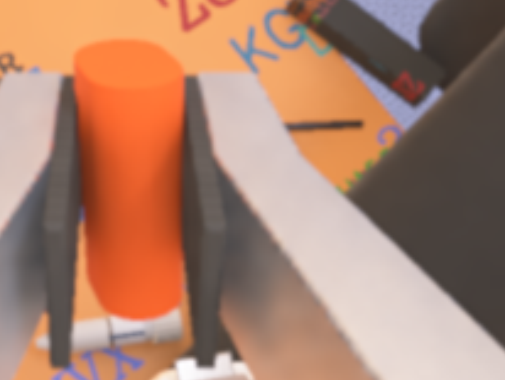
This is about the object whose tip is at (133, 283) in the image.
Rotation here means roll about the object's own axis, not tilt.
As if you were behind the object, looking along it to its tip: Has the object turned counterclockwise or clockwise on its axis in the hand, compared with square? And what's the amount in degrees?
17.7° counterclockwise
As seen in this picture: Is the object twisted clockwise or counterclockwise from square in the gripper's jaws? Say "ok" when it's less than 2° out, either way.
counterclockwise
